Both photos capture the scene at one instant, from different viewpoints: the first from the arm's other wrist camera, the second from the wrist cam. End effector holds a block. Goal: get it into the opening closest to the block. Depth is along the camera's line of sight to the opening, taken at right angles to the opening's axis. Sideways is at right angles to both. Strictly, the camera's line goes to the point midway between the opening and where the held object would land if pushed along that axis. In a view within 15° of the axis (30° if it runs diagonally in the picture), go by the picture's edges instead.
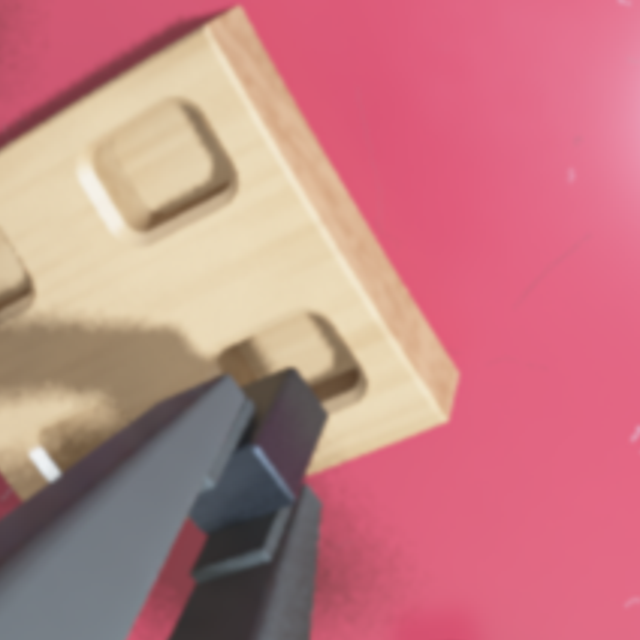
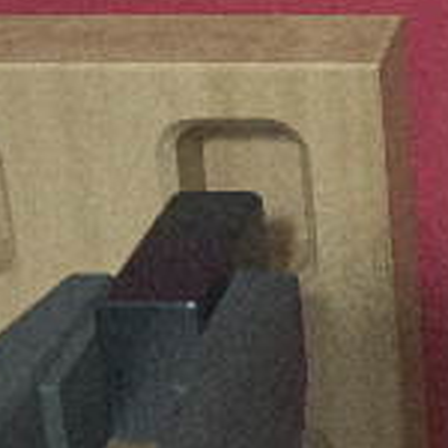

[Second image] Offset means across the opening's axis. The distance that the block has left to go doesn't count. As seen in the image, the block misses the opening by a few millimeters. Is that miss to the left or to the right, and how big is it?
To the right, 1.3 mm
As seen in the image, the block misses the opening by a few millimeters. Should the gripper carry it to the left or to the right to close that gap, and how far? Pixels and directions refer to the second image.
To the left, 1.3 mm
